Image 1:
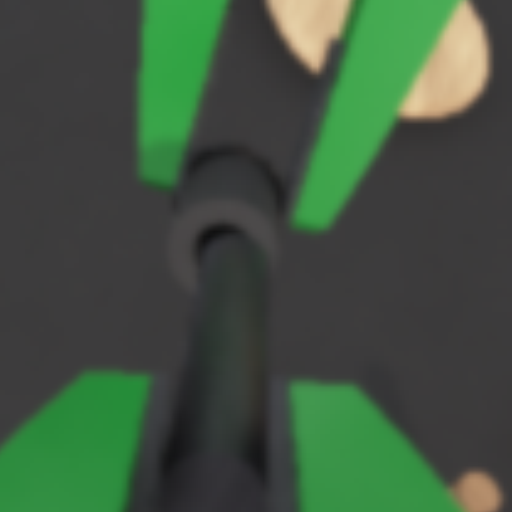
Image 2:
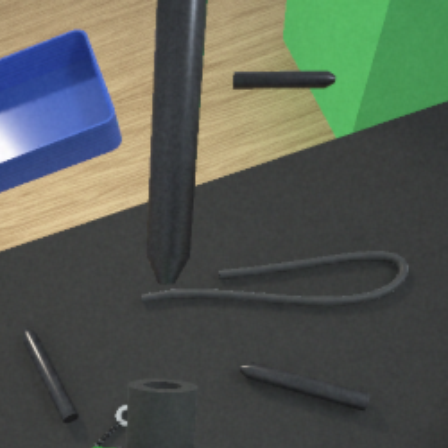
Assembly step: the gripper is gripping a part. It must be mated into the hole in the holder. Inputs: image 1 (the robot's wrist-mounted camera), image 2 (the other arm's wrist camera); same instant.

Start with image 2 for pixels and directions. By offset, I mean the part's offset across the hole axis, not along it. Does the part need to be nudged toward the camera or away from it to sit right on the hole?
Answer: Away from it
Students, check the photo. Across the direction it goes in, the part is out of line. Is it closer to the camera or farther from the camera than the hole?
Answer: Closer
